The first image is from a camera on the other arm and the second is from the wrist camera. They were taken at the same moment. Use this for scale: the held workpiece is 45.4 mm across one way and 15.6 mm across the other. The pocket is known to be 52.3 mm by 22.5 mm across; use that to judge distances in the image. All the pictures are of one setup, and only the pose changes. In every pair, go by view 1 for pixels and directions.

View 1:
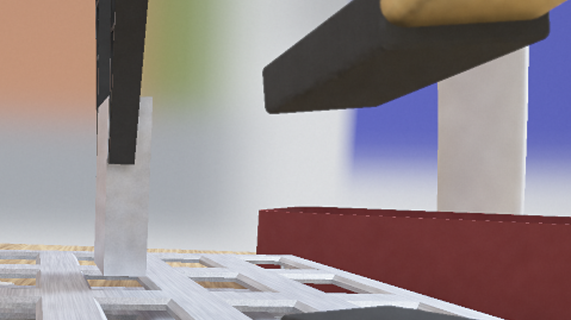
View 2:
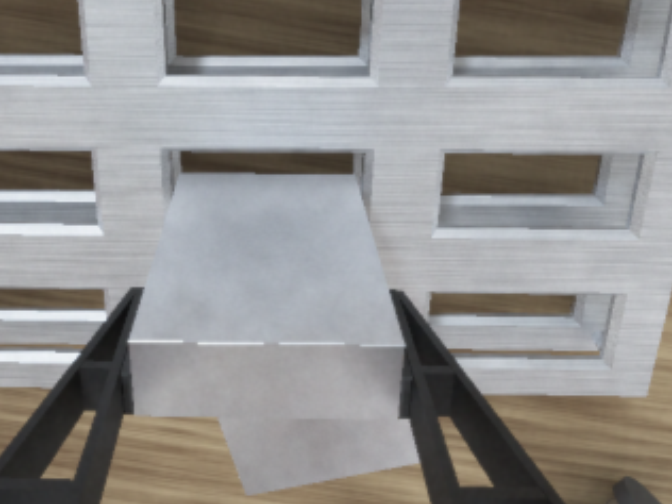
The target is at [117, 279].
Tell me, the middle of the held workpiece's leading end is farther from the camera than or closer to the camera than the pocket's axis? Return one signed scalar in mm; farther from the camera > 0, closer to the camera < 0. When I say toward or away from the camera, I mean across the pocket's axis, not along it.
0

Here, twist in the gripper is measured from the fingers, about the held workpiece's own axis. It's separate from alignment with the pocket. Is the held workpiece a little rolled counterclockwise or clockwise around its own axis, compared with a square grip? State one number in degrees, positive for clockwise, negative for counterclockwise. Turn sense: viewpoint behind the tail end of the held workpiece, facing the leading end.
0

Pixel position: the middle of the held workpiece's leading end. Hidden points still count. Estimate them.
[118, 268]

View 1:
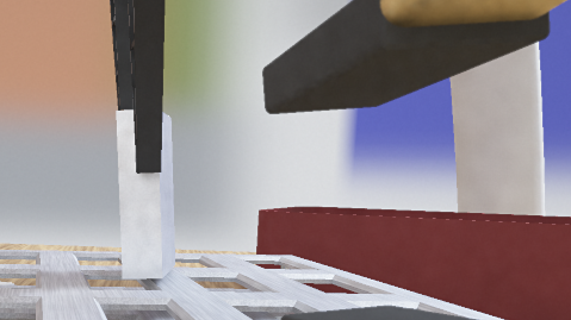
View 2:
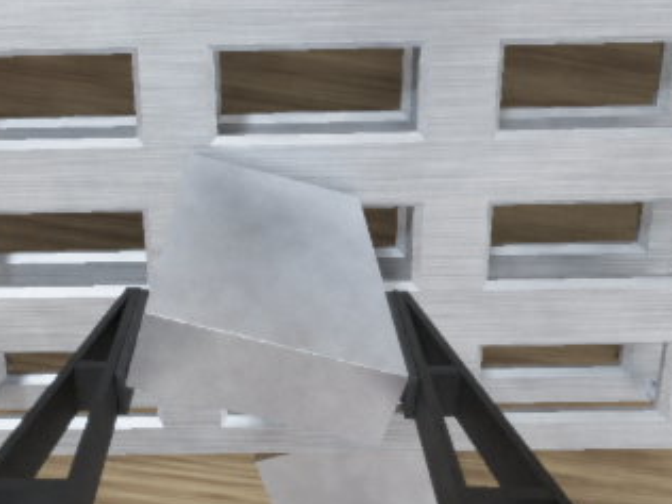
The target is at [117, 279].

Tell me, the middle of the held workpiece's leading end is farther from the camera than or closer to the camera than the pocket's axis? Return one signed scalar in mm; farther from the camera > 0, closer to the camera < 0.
15

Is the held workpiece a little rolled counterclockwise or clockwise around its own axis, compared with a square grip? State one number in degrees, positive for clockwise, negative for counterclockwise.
16

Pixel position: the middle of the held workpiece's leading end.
[150, 271]

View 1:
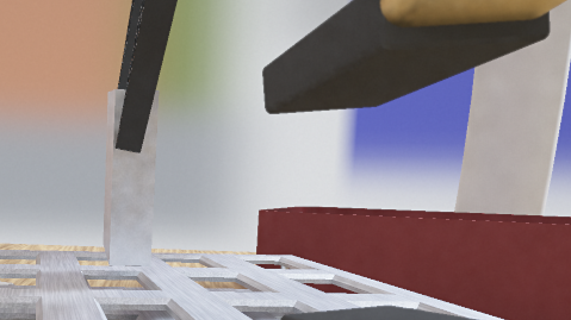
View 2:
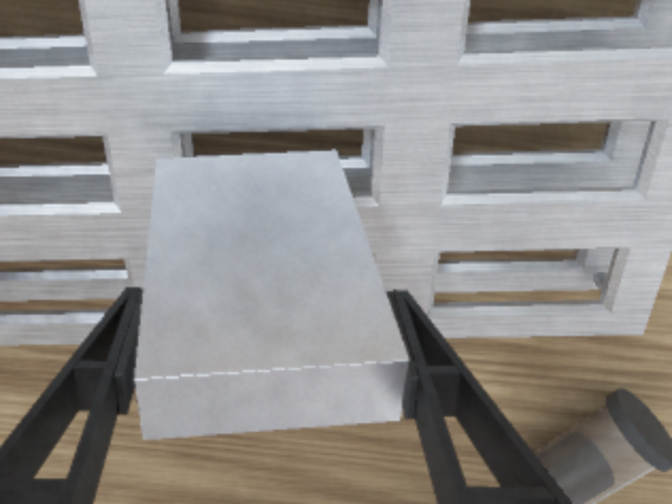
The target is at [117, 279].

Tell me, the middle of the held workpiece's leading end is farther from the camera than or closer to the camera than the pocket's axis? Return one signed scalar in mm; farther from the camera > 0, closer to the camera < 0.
8

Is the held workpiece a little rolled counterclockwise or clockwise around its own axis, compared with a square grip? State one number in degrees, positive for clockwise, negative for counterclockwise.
0

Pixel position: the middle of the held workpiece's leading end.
[125, 254]

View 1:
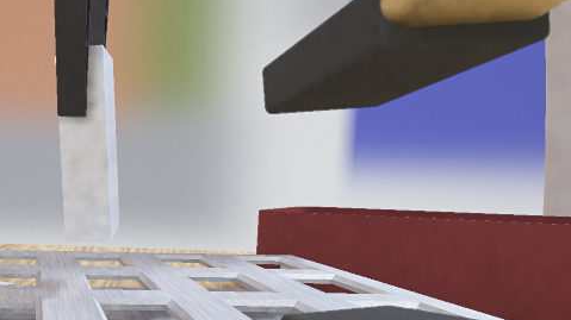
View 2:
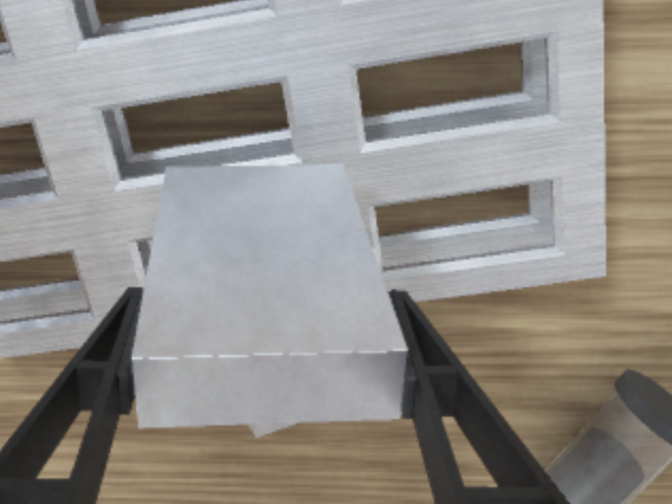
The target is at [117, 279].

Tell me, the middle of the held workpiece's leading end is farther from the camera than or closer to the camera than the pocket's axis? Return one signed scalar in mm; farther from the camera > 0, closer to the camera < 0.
-16

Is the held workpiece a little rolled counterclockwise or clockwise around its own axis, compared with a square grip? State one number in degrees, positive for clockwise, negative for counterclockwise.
0

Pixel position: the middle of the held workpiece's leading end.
[94, 233]

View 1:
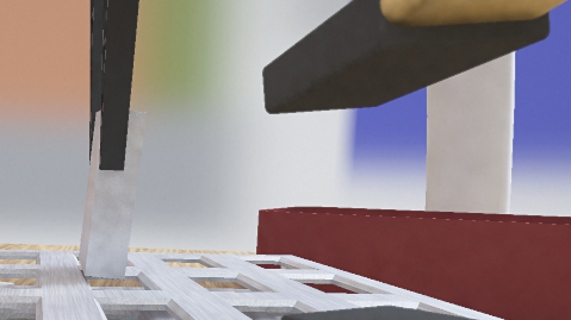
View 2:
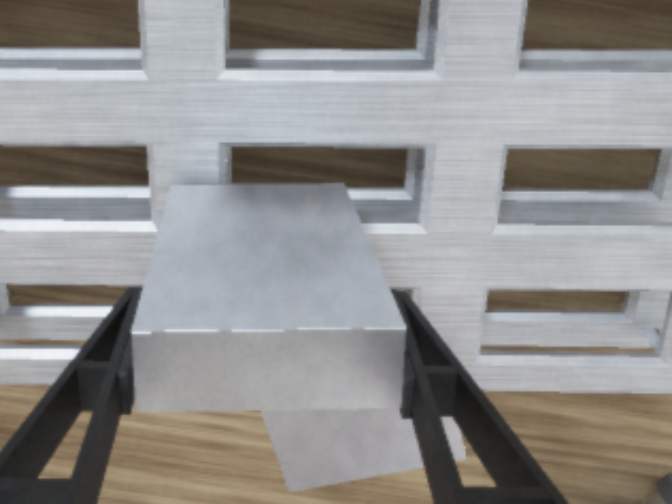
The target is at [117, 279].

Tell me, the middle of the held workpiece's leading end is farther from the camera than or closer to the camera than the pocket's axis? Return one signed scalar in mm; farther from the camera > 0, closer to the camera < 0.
17

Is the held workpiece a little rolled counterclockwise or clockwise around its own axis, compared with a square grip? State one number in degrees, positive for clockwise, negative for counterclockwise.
0

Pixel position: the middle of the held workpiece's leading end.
[99, 268]
